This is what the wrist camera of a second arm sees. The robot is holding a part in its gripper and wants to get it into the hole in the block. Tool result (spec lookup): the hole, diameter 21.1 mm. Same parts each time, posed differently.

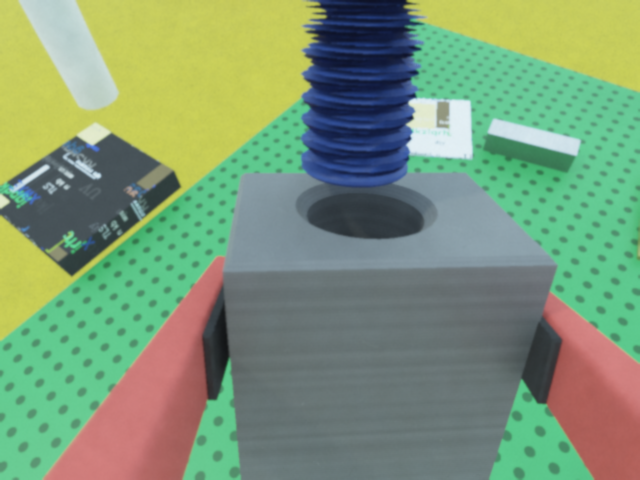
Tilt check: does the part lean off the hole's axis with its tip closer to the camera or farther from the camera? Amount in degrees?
0.0°
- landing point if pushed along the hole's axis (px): [352, 194]

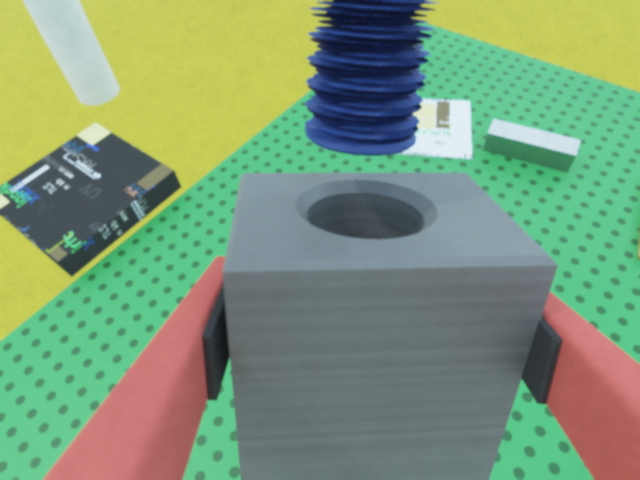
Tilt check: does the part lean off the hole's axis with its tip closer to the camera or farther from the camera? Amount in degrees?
0.5° farther
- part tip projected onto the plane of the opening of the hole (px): [356, 196]

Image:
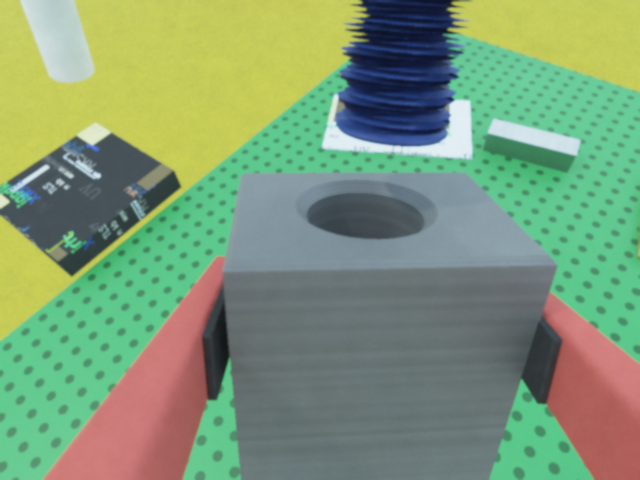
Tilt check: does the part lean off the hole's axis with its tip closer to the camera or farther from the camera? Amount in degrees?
1.3° closer
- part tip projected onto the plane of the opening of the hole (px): [383, 196]

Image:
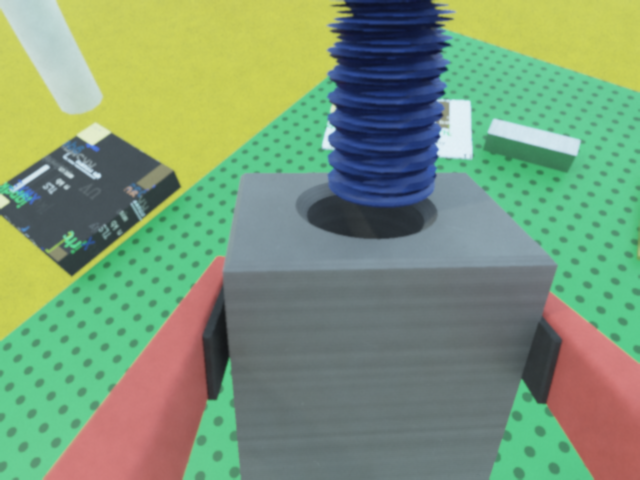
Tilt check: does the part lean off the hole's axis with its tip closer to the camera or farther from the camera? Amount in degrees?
1.1° farther
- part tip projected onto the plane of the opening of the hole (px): [379, 196]

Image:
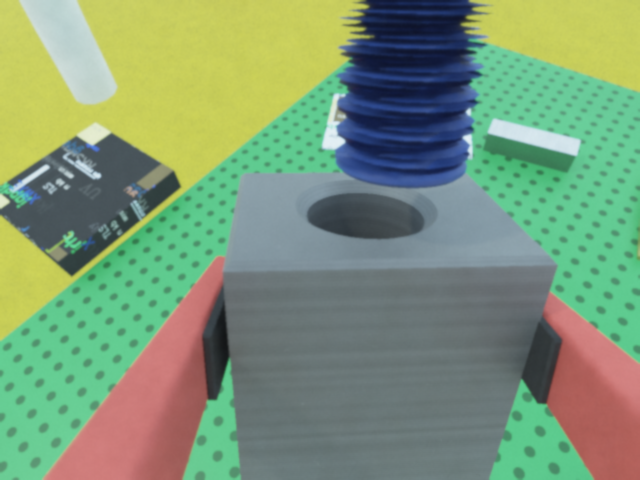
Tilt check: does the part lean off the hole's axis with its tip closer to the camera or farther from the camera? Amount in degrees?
1.2° closer
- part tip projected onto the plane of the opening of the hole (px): [392, 229]

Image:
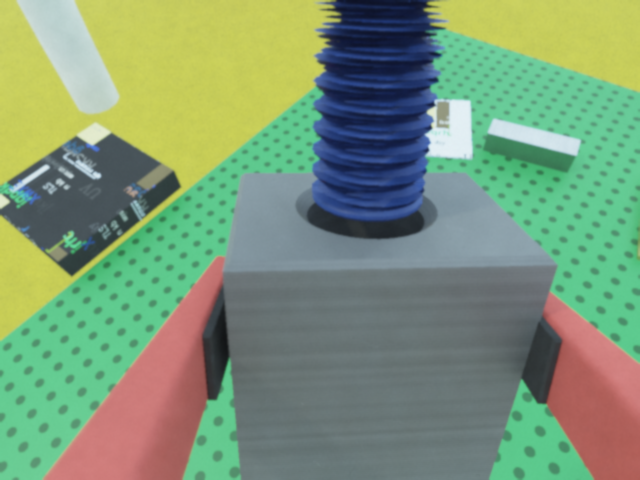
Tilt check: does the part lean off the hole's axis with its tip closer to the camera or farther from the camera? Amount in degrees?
0.0°
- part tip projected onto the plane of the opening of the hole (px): [365, 205]

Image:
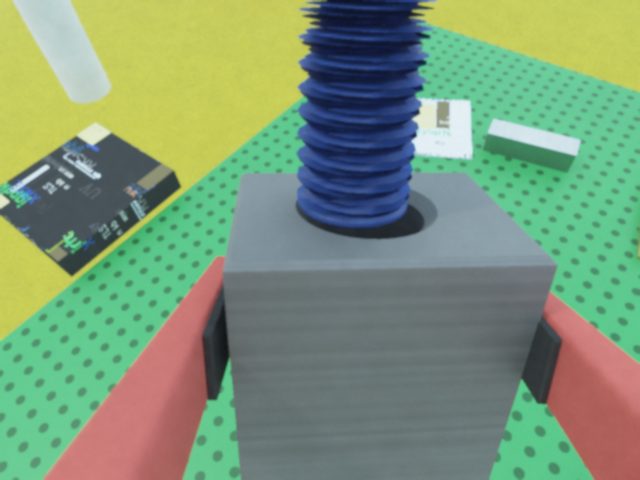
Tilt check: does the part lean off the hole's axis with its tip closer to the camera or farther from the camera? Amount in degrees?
1.2° farther
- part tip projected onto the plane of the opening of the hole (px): [351, 206]

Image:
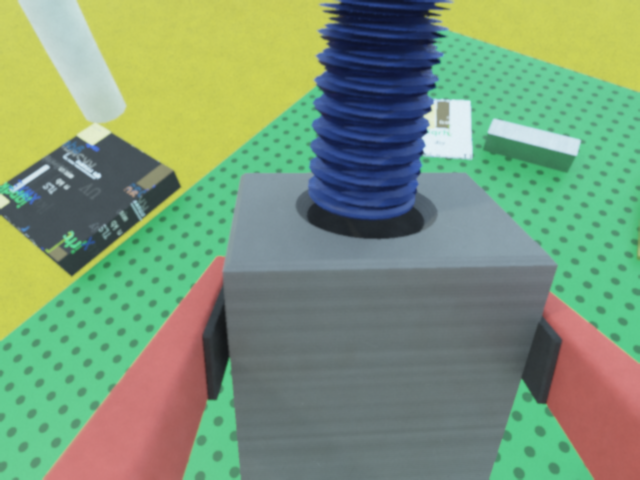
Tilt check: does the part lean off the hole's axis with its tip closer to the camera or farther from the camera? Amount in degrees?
1.3° farther
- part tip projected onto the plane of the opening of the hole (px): [360, 200]
